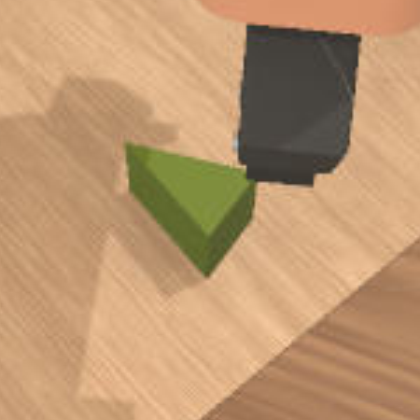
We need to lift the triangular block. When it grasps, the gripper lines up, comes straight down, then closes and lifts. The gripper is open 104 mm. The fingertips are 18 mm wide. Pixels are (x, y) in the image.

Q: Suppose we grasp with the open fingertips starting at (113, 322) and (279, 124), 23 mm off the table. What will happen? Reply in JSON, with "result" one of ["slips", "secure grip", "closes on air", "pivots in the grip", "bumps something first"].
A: {"result": "secure grip"}
